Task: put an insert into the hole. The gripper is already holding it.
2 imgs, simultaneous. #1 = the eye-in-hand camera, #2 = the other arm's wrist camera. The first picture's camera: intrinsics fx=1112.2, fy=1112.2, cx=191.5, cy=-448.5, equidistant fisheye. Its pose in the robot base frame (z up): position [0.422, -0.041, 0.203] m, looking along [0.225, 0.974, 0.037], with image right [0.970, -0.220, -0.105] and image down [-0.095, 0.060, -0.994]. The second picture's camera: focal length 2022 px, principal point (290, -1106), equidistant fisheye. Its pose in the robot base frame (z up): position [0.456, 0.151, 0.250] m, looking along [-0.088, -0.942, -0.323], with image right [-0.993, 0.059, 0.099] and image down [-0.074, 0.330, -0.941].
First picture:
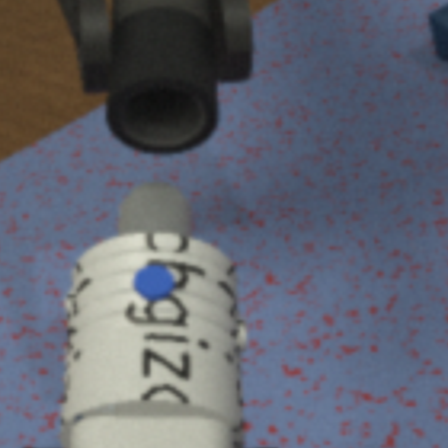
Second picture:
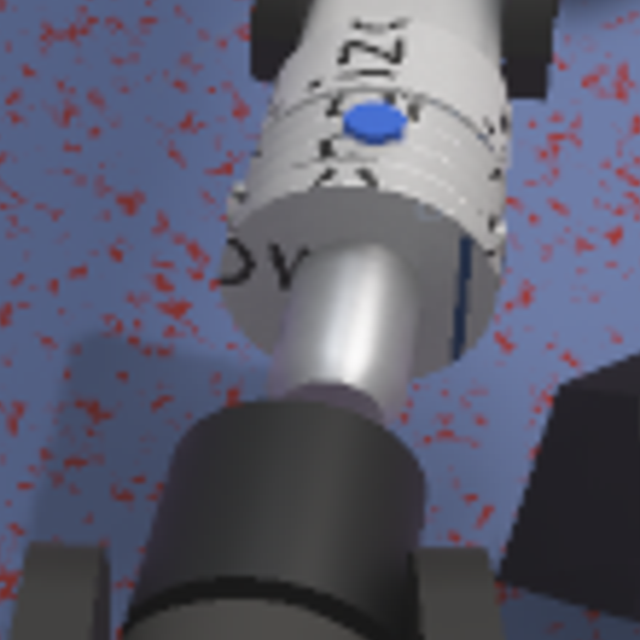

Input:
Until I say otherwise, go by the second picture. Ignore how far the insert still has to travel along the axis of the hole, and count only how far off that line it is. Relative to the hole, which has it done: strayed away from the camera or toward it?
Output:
away
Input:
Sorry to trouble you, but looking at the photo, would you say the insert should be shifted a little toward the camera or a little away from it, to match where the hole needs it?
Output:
toward
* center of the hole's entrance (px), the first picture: (162, 117)
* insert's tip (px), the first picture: (156, 198)
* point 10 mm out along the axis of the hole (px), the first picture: (162, 171)
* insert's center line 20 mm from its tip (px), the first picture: (154, 321)
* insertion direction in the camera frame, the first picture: [-0.03, -0.27, 0.96]
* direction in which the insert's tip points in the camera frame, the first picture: [-0.01, -0.27, 0.96]
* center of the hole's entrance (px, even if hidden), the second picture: (297, 484)
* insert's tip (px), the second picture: (330, 416)
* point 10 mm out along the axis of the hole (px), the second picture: (318, 381)
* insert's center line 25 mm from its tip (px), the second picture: (374, 200)
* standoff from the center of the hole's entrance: 11.1 mm
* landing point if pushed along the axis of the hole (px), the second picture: (309, 531)
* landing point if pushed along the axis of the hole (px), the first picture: (156, 138)
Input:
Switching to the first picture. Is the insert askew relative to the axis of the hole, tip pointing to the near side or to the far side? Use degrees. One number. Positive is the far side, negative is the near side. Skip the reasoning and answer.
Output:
0.2
